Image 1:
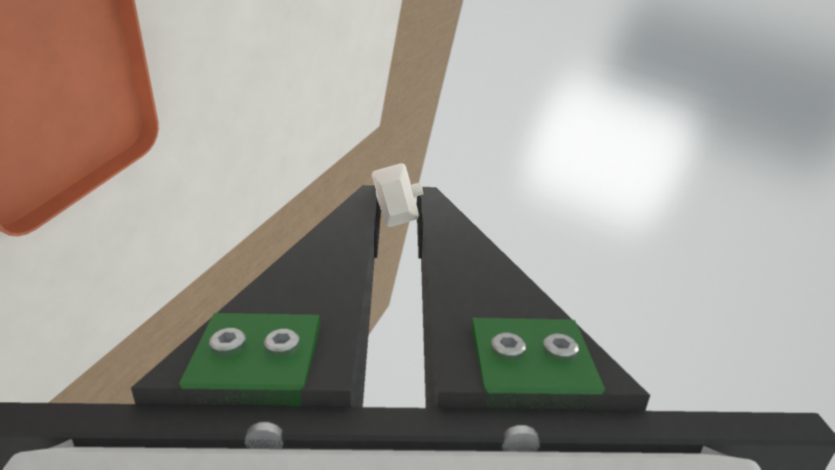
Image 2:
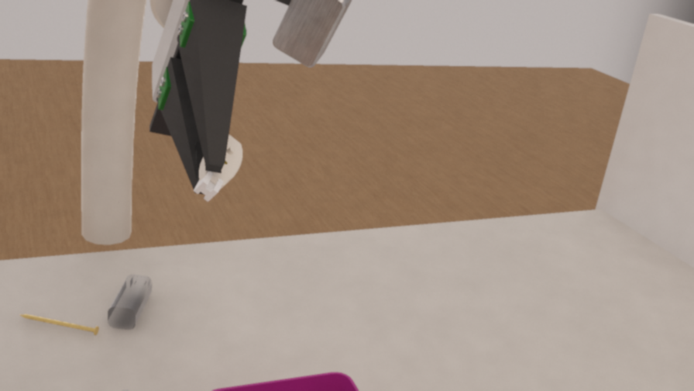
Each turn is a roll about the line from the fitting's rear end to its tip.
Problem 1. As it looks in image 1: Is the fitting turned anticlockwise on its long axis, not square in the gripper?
Yes

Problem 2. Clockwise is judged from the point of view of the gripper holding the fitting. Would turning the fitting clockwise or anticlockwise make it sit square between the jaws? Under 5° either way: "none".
Clockwise

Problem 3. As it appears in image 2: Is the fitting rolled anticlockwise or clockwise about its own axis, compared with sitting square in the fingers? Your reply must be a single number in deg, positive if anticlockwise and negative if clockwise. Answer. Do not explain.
-17.1

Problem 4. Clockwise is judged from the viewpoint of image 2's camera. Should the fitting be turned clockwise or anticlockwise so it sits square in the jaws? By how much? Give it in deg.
17.1° anticlockwise
